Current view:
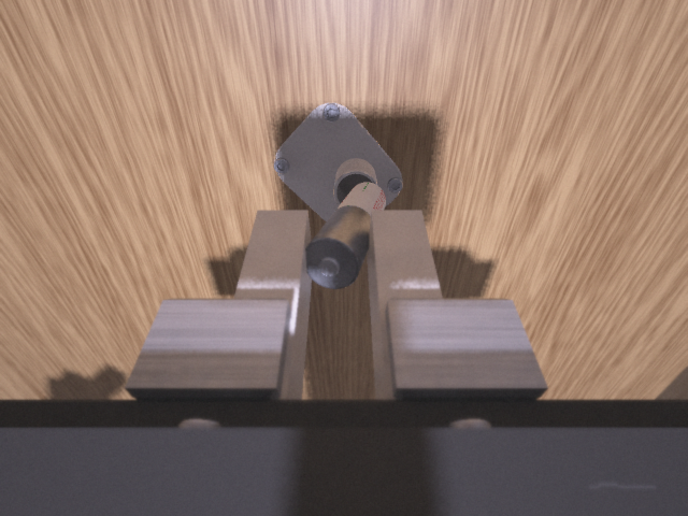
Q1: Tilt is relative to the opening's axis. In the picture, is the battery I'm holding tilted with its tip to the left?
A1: No

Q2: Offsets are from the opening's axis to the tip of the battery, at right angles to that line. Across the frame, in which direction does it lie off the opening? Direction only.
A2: right

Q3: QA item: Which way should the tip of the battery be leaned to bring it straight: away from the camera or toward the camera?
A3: The tip should be leaned 5° toward the camera.

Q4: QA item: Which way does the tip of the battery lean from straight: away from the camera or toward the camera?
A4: The tip leans 5° away from the camera.

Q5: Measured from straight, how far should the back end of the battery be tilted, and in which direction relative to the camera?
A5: 5°, away from the camera

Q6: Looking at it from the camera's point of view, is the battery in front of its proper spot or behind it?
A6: behind

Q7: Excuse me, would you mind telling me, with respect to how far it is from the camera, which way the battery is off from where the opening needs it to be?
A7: Too far from the camera
